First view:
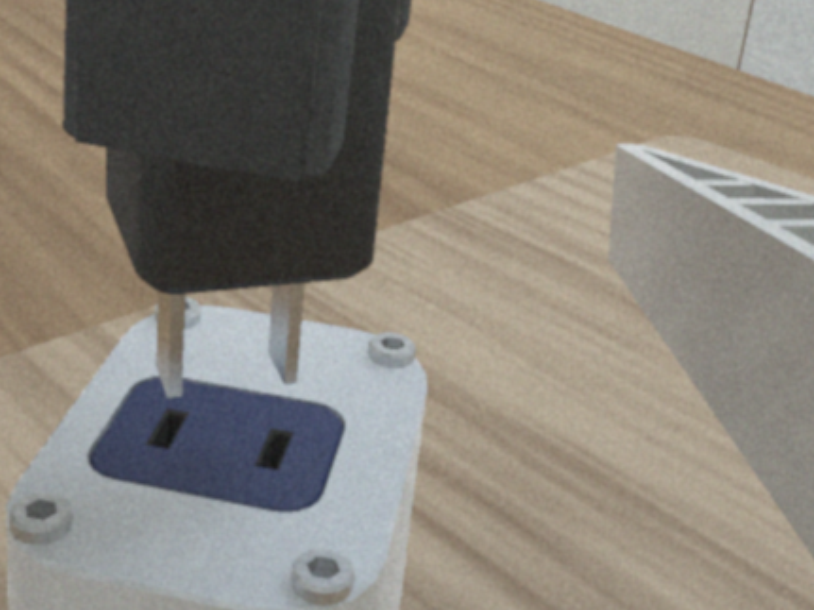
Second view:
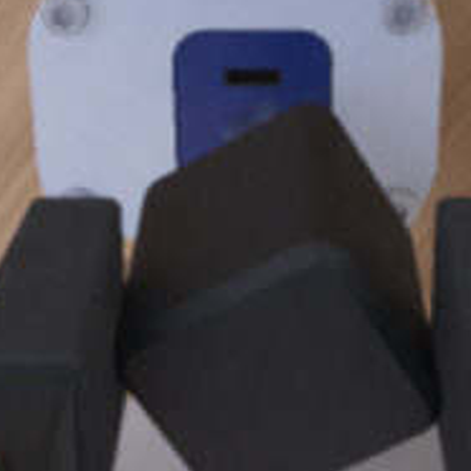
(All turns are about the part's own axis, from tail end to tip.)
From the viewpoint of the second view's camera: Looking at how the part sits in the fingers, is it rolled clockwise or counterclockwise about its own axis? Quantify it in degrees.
Counterclockwise, 30 degrees
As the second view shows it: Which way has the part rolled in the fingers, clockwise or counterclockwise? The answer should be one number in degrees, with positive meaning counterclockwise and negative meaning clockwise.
30
